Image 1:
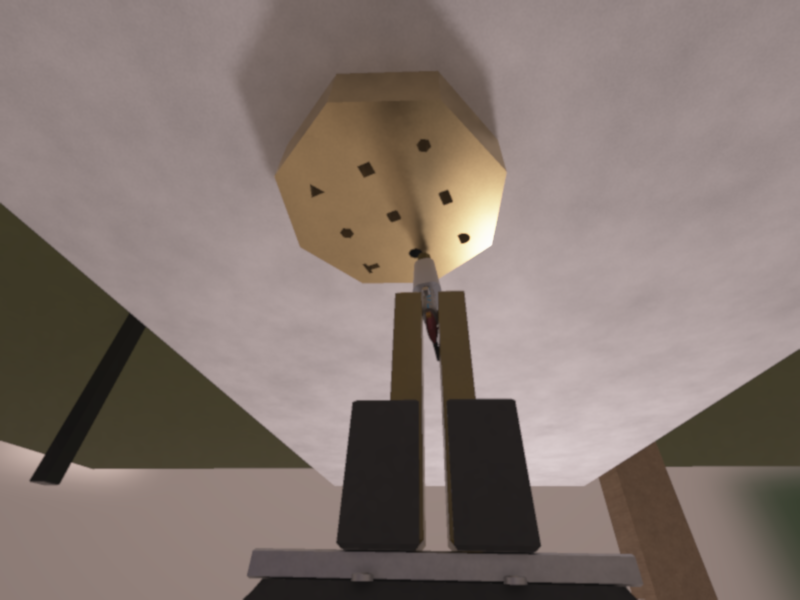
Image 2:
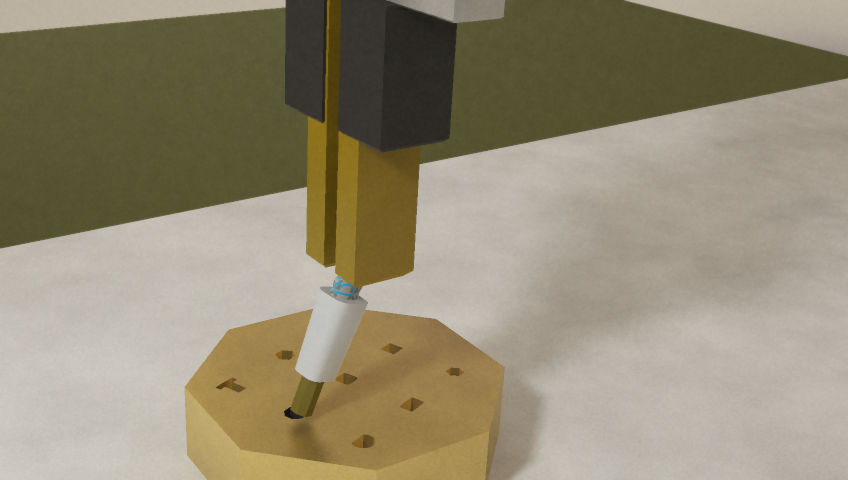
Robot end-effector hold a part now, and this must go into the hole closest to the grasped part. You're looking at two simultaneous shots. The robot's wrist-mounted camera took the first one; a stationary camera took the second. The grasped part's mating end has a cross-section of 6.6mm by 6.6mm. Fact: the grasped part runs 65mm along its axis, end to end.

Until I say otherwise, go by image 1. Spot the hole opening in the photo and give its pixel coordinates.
(415, 253)
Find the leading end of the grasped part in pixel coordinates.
(424, 258)
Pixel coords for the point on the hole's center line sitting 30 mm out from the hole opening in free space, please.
(415, 299)
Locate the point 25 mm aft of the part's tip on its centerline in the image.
(426, 281)
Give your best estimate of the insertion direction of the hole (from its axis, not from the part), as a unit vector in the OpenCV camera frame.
[0.01, -0.80, 0.60]
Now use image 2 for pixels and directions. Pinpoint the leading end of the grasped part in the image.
(301, 411)
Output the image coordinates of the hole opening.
(295, 412)
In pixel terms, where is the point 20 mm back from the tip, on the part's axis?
(323, 350)
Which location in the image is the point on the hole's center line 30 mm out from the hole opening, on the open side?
(296, 323)
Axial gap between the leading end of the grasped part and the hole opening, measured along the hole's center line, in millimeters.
2.9 mm
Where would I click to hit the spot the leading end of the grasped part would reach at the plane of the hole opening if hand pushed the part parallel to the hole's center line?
(301, 420)
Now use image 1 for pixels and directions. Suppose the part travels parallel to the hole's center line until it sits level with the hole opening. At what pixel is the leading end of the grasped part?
(424, 254)
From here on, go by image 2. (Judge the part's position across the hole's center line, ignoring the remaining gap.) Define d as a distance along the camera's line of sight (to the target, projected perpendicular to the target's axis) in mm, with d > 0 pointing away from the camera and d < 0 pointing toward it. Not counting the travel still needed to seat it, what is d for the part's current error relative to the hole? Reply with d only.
-4.0
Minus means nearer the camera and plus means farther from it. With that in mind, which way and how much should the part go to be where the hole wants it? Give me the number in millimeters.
+4.0 mm
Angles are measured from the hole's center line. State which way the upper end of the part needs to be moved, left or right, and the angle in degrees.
Left, 19 degrees
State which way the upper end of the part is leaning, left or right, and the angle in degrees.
Right, 19 degrees
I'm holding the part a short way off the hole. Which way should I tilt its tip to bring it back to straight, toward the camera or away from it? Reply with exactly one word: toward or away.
away
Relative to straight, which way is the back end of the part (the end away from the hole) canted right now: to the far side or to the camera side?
Far side
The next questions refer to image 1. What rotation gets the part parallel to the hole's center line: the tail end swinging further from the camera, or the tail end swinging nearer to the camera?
Further
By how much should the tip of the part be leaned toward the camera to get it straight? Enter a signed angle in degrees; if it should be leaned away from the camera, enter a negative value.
20°
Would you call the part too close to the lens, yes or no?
No
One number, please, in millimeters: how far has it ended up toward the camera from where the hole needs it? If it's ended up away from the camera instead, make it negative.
-0.6 mm
